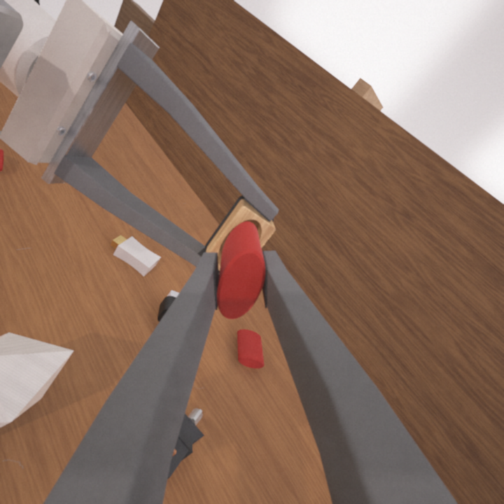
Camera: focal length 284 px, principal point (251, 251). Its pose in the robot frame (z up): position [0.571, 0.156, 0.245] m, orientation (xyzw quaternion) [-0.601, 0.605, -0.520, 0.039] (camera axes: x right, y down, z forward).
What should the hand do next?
Turn the held item 17 degrees clockwise, as seen from its rear end. Then push it straight in.

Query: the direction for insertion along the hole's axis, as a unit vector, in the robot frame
[0.90, -0.39, -0.19]

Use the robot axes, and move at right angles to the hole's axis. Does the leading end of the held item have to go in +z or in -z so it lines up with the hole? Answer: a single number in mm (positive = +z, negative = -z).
-0.1

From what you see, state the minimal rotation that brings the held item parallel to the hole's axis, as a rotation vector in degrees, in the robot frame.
[0, 0, 0]

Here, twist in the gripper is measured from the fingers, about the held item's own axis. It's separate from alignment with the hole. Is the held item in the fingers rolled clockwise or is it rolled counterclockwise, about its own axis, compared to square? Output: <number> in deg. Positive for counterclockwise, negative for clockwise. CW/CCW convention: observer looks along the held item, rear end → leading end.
-19

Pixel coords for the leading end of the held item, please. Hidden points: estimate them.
(239, 250)

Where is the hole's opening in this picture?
(239, 245)

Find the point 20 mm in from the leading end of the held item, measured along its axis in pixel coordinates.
(240, 266)

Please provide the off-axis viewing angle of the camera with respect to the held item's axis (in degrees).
23

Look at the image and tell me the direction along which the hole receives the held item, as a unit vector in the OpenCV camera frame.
[-0.05, -0.39, 0.92]

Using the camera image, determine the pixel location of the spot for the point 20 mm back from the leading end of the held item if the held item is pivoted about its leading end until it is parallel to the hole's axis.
(240, 266)

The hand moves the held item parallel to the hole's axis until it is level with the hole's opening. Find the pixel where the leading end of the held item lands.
(239, 245)
